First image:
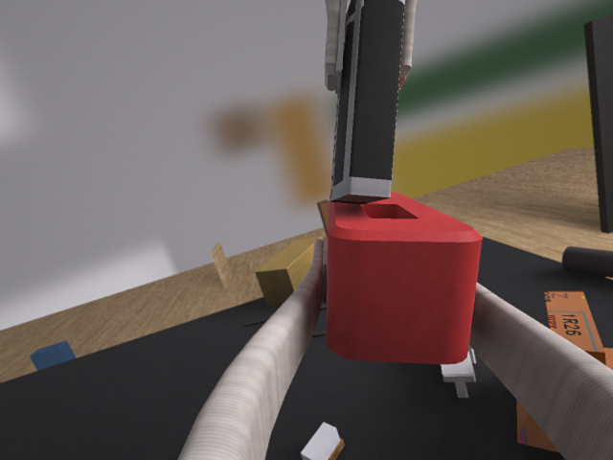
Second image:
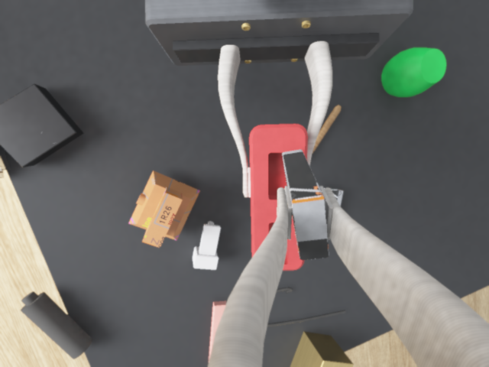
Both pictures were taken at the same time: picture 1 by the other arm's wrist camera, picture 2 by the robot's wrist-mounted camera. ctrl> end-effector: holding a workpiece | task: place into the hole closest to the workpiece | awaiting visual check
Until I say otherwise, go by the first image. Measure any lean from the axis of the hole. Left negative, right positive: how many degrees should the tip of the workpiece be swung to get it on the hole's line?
1.6°
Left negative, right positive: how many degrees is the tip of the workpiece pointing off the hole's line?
-1.6°
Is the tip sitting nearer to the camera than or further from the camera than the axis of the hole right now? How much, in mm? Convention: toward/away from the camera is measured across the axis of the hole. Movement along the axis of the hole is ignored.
3.5 mm nearer
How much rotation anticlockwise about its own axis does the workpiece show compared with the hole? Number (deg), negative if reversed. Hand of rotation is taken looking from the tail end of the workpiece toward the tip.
9.2
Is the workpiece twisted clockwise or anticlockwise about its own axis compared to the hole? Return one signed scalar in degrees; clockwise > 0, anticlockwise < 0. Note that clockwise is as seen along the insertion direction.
-9.2
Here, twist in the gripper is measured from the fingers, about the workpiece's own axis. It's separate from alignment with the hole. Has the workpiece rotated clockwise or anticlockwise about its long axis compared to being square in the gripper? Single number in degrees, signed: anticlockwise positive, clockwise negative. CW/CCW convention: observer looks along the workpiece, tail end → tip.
9.2
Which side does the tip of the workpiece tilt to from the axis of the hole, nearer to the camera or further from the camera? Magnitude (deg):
12.1° nearer
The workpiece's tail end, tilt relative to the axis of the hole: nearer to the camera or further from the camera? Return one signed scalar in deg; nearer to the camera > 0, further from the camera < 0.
-12.1
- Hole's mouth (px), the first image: (385, 210)
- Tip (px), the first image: (356, 200)
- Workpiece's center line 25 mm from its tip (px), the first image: (362, 110)
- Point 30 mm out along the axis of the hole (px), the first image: (391, 98)
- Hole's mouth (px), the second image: (278, 176)
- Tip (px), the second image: (294, 173)
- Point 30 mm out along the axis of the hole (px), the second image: (285, 188)
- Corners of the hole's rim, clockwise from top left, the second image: (268, 152), (289, 152), (289, 199), (268, 200)
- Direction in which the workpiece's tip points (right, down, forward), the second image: [0.08, -0.41, 0.91]
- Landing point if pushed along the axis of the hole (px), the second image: (294, 172)
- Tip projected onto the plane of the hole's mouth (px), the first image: (355, 211)
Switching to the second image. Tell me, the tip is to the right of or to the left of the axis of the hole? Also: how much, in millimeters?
8.5 mm right
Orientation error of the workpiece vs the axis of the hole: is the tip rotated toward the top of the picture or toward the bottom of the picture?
Up
